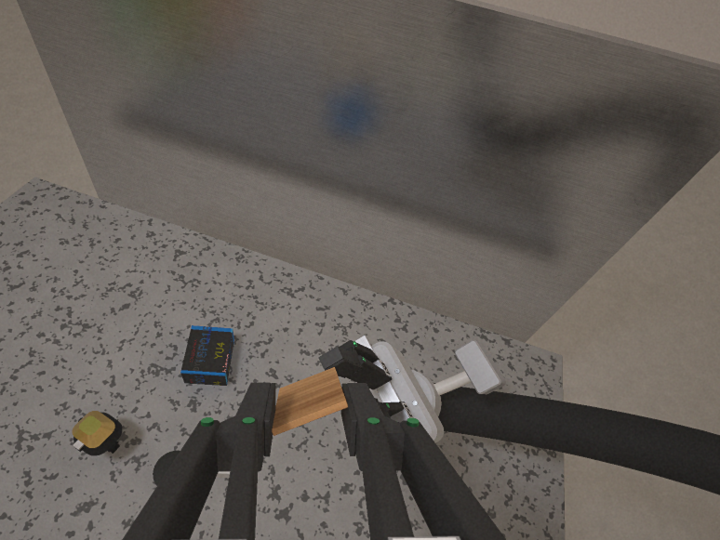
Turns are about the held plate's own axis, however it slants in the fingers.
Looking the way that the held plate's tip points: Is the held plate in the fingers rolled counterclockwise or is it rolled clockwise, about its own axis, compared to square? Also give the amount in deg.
counterclockwise, 22°
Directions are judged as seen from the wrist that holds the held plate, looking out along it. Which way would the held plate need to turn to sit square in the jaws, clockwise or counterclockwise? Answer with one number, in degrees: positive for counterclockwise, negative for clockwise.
-22
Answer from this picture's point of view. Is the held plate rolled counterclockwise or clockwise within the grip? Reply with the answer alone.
counterclockwise
